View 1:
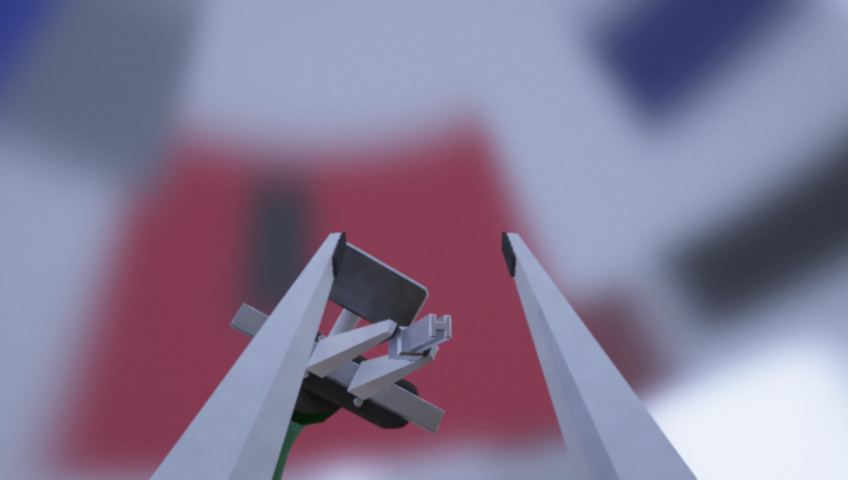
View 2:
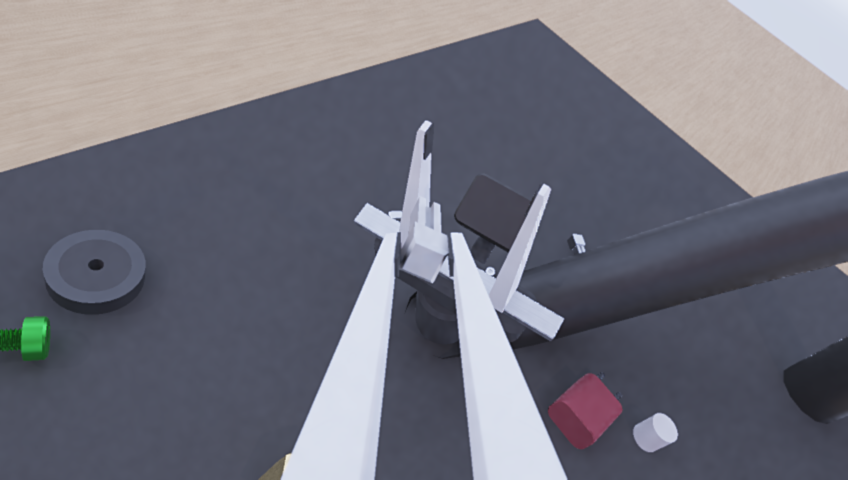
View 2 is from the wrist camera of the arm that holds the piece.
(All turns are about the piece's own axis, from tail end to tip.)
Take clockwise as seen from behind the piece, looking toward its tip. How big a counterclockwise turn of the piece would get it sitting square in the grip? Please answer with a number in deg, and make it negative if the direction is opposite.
25
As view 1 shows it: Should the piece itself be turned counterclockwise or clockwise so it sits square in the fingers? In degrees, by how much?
25° clockwise
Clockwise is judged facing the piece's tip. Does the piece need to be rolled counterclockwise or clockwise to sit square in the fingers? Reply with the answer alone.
Clockwise
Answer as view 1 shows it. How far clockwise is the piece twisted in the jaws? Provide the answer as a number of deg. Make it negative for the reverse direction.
-25
